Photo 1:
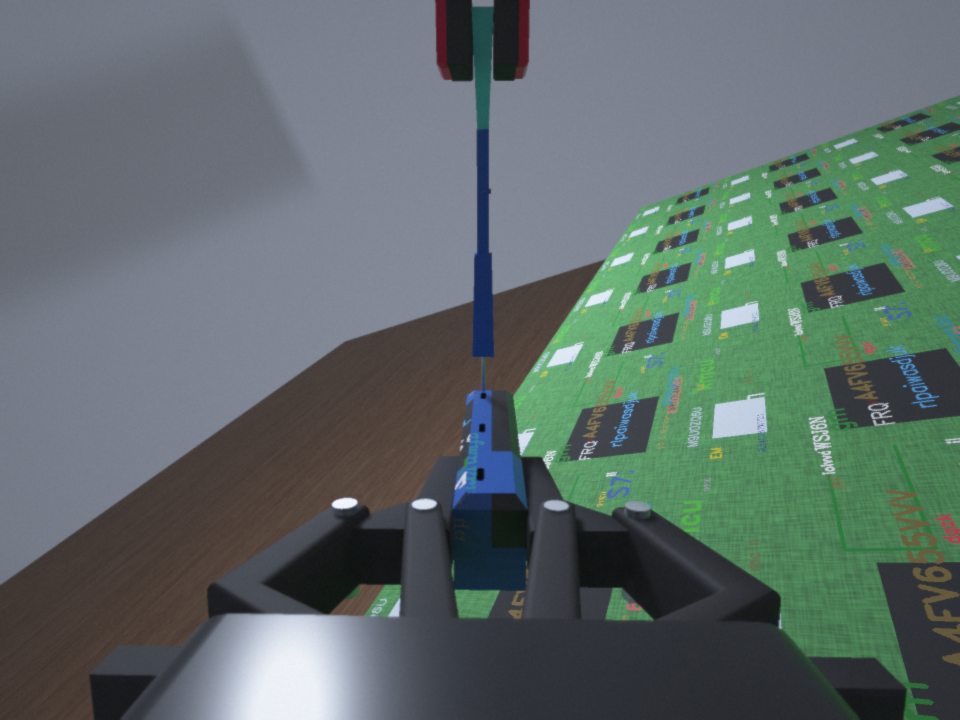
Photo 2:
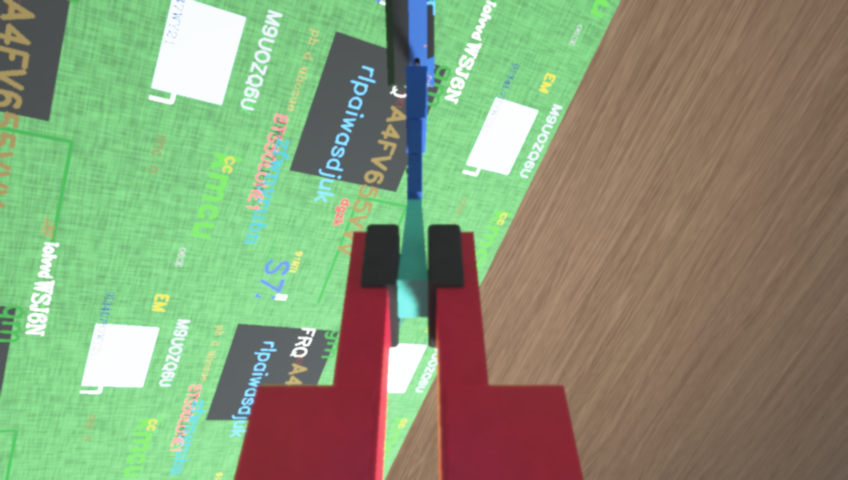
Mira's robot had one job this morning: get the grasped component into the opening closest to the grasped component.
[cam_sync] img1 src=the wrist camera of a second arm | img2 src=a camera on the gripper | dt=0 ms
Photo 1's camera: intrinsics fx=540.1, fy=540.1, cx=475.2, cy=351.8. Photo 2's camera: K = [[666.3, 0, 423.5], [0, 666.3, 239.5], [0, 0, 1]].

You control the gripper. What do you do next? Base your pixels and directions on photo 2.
It's lined up and straight, so slide it straight in.
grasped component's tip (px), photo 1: [483, 389]
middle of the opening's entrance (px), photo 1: [483, 395]
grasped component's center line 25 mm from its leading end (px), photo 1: [483, 308]
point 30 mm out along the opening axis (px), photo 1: [483, 297]
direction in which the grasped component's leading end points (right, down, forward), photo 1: [0.01, 0.97, 0.24]
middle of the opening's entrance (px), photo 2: [417, 67]
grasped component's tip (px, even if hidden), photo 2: [417, 70]
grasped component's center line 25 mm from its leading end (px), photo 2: [416, 107]
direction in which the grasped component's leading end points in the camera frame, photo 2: [0.00, -0.62, 0.79]
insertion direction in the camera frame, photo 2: [0.00, -0.61, 0.79]
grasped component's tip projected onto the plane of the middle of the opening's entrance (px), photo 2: [417, 67]
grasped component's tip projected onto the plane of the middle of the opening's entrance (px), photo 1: [483, 395]
